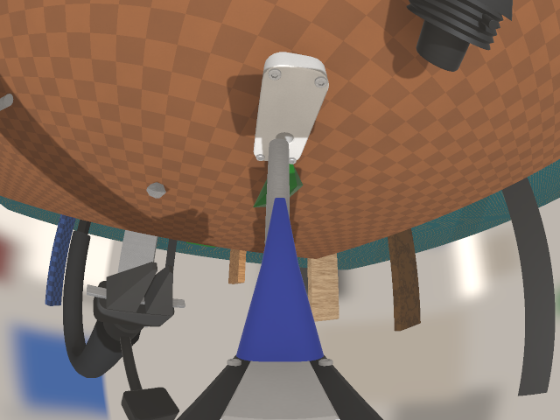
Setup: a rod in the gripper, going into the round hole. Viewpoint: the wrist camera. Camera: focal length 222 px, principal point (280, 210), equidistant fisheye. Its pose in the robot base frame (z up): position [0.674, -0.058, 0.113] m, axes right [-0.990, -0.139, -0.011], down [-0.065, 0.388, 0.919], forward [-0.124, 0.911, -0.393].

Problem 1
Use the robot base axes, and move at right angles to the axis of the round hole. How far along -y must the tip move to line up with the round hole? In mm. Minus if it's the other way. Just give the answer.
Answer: -13

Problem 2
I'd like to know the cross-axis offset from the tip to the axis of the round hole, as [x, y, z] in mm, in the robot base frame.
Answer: [-5.3, 12.5, 0.0]

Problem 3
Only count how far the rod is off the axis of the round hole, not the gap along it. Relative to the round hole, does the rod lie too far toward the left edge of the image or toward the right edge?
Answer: It lies too far toward the left edge.

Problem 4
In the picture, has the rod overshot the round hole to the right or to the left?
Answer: It has overshot to the left.

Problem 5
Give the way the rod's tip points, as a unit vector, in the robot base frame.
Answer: [0.00, 0.00, -1.00]

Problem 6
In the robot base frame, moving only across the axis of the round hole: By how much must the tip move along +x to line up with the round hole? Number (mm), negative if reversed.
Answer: -5

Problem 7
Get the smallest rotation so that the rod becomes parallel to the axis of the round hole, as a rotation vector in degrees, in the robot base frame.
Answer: [0, 0, 0]

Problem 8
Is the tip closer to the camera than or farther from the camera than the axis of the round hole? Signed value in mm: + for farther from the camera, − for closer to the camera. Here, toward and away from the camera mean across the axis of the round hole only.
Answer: -13

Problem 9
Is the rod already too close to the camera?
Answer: Yes
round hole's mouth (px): (284, 138)
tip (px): (278, 145)
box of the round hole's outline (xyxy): [275, 133, 293, 144]
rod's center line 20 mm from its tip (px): (278, 175)
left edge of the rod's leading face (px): (268, 145)
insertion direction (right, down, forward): [0.01, -0.92, 0.39]
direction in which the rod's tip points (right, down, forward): [0.01, -0.92, 0.39]
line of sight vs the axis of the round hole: 49 deg
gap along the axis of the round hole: 16 mm
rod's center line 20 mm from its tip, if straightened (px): (278, 175)
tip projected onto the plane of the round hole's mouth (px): (279, 124)
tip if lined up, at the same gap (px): (284, 158)
